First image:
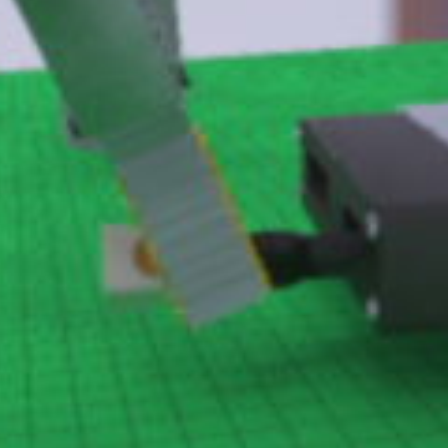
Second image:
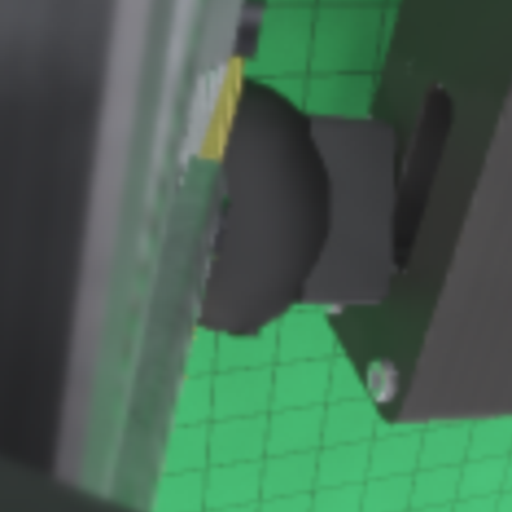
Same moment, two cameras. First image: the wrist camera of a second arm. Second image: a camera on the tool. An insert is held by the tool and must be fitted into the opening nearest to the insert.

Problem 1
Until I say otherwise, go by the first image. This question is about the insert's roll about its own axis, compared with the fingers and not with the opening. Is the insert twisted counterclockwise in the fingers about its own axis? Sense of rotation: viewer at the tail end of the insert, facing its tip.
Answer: Yes
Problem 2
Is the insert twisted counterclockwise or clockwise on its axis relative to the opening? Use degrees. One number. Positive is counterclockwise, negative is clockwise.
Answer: +31
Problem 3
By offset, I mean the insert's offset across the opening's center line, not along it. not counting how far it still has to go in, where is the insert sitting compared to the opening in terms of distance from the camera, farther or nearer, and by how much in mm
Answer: nearer, 5.4 mm
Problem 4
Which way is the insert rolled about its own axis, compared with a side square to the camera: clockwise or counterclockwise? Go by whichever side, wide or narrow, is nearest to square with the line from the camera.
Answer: Counterclockwise
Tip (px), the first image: (354, 254)
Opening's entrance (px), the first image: (353, 230)
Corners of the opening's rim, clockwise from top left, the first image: (343, 204), (362, 229), (363, 259), (344, 231)
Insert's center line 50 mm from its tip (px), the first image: (140, 269)
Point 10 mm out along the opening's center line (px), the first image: (311, 232)
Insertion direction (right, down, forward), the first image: [1.00, -0.06, 0.02]
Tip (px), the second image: (381, 211)
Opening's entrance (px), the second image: (415, 180)
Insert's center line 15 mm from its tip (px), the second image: (273, 206)
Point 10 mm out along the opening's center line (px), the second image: (342, 177)
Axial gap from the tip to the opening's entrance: 1.0 mm
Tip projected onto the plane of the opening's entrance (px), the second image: (388, 211)
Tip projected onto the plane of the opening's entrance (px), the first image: (358, 254)
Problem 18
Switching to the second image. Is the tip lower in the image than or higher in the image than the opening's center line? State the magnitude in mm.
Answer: Lower, 4.0 mm
